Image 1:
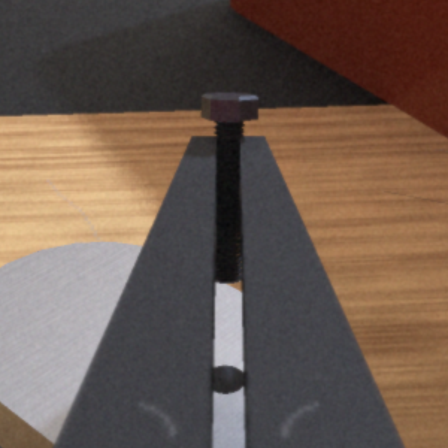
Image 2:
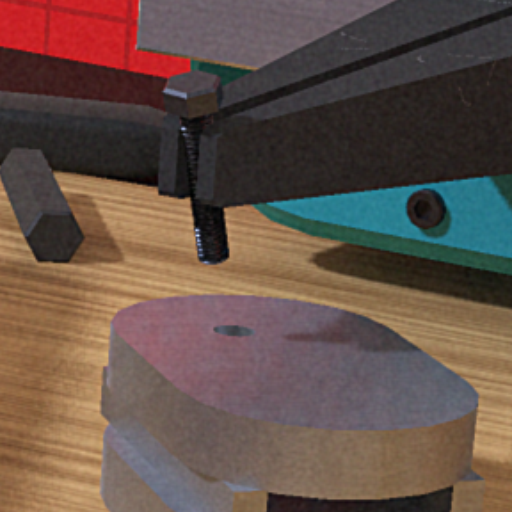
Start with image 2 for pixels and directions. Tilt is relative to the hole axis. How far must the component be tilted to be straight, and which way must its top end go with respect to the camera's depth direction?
16 degrees, top end away from the camera
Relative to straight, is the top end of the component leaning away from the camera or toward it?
It leans 16 degrees toward the camera.
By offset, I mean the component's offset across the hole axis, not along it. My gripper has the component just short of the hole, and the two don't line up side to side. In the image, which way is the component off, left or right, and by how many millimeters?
Left, 2 mm
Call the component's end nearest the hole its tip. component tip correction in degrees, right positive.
-10
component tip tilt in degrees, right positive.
10
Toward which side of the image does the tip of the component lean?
Right
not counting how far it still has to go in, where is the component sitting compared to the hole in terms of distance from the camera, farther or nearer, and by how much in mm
nearer, 4 mm
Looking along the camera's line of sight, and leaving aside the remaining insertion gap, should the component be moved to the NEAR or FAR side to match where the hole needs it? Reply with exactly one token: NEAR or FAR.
FAR
